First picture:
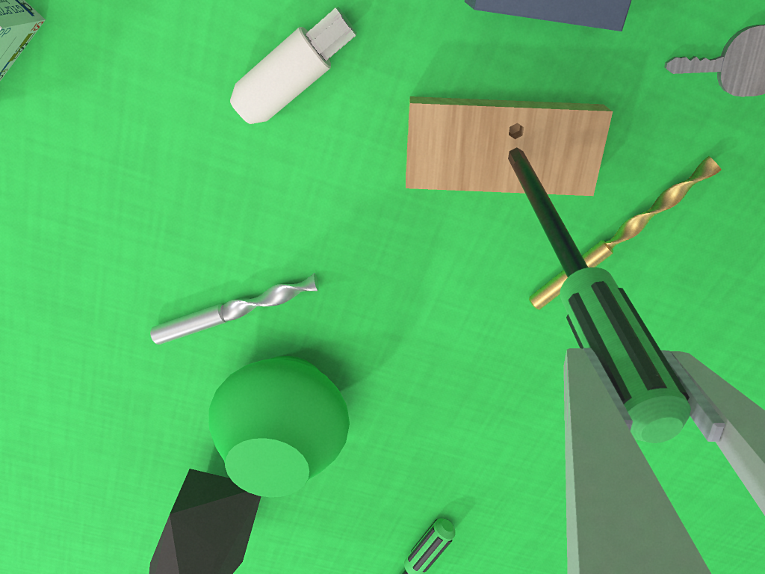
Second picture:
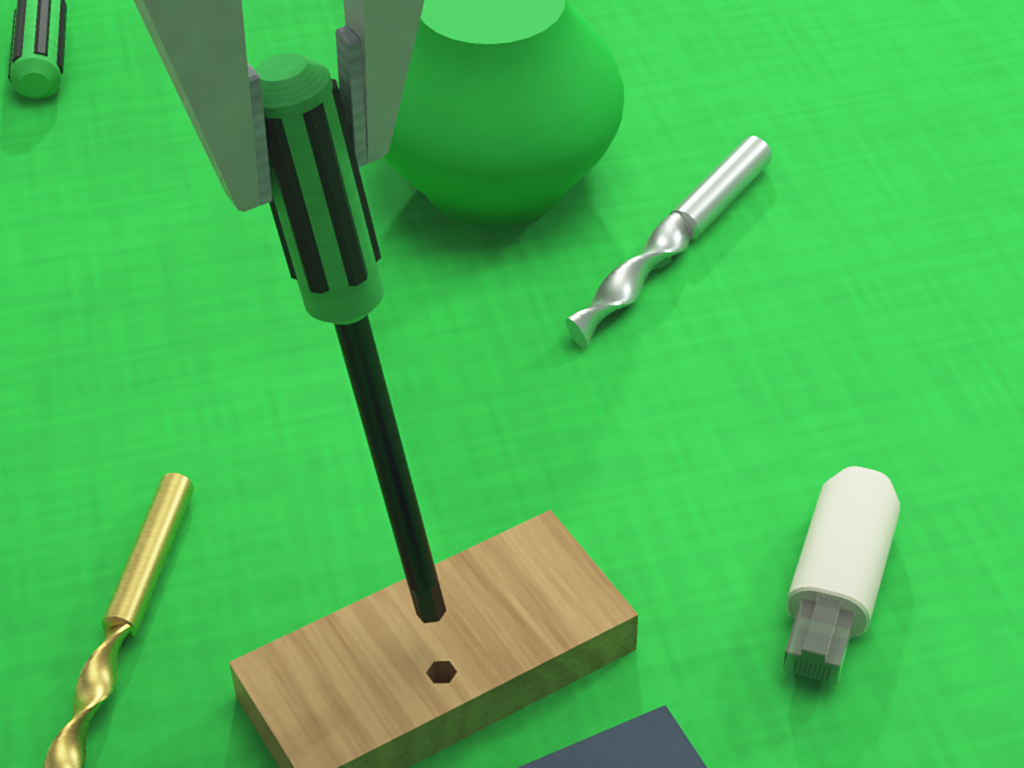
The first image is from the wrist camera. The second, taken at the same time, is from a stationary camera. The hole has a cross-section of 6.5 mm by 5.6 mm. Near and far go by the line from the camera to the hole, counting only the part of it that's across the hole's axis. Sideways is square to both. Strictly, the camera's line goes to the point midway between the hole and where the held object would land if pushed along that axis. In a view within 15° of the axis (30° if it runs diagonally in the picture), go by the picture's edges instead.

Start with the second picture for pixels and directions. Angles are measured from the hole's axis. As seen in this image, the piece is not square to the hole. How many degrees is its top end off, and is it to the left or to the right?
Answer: 7.6 degrees, to the left

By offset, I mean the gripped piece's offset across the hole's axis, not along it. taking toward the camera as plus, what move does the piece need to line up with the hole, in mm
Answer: +5.8 mm

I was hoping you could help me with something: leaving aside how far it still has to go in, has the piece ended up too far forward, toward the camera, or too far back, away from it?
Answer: back

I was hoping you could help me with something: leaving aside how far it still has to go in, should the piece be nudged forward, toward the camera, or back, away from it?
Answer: forward

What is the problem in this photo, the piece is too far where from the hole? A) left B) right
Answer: A

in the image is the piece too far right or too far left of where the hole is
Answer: too far left

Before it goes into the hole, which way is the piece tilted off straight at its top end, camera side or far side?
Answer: Far side

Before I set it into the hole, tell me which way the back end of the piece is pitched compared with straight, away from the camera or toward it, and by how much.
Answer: Away from the camera by 4.7°

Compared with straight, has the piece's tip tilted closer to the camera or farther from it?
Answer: Closer to the camera.
